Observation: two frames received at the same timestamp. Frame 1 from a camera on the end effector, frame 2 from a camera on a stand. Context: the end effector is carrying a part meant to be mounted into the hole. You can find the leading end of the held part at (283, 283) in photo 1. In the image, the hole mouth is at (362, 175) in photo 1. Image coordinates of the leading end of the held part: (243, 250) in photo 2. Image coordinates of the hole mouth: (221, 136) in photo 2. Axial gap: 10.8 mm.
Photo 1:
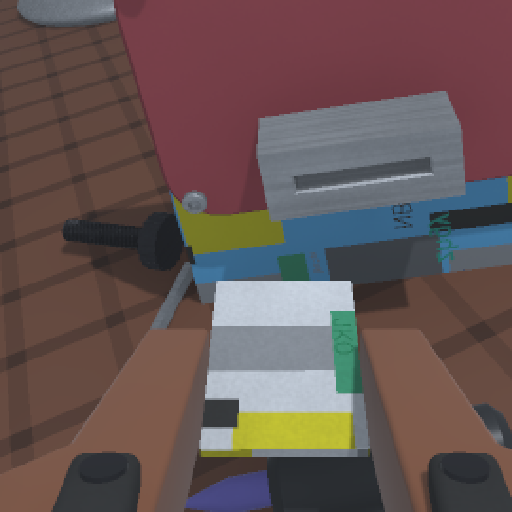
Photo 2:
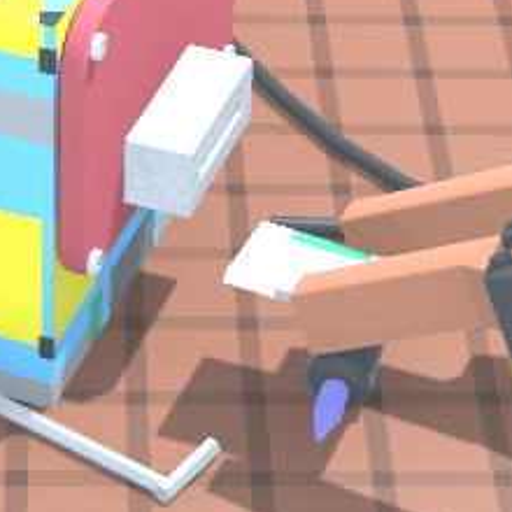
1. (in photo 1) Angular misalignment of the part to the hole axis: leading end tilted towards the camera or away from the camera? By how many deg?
4° towards
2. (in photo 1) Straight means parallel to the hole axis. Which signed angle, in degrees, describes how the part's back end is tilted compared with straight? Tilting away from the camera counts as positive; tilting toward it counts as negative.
+4°
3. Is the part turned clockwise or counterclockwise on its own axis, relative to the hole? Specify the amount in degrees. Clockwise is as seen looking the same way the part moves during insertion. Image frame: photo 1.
10° clockwise
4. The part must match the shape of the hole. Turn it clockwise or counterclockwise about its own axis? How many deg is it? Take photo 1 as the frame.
10° counterclockwise
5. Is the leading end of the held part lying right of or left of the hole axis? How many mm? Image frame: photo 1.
16 mm left
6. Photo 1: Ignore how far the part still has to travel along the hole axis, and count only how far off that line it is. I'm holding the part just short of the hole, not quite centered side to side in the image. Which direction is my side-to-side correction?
Rightward.
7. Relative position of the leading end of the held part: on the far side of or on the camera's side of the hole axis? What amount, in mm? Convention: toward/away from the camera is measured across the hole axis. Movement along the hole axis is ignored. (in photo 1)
15 mm to the far side
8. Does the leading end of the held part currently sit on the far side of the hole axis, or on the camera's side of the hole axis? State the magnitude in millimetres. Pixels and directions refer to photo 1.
15 mm to the far side
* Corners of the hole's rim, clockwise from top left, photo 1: (293, 178), (430, 158), (431, 173), (296, 192)
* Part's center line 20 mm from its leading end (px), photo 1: (284, 380)
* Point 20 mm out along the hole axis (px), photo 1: (374, 247)
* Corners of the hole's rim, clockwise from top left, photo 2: (242, 97), (241, 110), (200, 177), (201, 164)
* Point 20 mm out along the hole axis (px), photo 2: (317, 158)
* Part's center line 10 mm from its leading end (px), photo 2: (291, 265)
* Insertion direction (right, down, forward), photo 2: [-0.93, -0.19, 0.30]
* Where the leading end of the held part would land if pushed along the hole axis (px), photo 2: (191, 237)
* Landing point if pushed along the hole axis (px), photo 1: (284, 244)
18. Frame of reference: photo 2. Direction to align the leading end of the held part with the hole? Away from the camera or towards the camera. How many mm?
5 mm away
